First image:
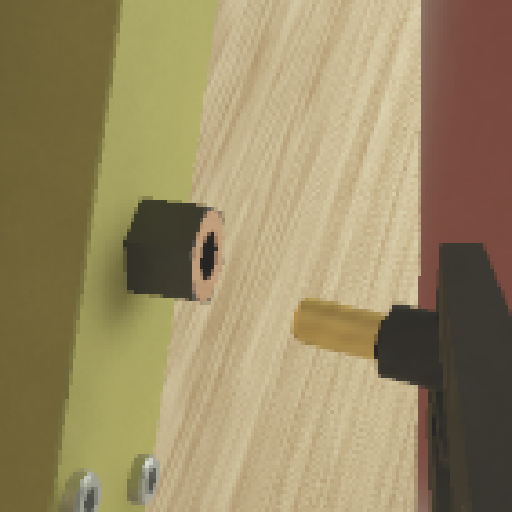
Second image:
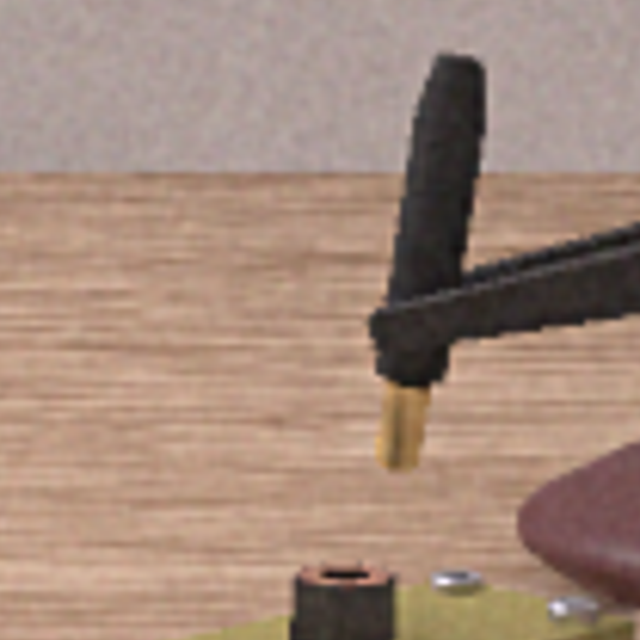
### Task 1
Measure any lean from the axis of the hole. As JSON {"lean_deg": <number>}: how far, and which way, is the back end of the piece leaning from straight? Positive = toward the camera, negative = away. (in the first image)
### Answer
{"lean_deg": 6.6}
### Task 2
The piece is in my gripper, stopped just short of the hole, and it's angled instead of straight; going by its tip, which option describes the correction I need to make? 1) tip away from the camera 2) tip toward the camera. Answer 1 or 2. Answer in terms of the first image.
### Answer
2
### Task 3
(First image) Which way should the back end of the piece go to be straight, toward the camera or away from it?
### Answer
Away from the camera, by 6.6°.
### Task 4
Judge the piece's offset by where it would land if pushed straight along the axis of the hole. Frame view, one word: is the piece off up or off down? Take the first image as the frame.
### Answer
down
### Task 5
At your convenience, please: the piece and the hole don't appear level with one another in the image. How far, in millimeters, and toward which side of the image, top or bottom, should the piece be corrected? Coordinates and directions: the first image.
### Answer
Toward the top, 5.7 mm
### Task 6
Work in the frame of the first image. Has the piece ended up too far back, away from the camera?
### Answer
No
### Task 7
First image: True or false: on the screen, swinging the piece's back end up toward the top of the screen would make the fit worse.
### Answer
False
